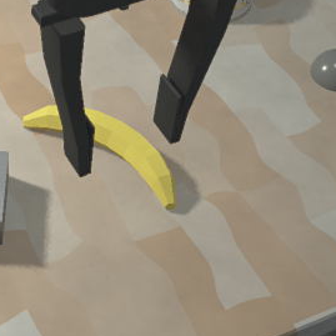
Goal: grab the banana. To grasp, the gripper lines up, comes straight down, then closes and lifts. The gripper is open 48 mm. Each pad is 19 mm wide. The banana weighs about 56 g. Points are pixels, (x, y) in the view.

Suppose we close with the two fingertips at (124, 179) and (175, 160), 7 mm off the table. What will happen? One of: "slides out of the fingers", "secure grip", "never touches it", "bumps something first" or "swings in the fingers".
secure grip
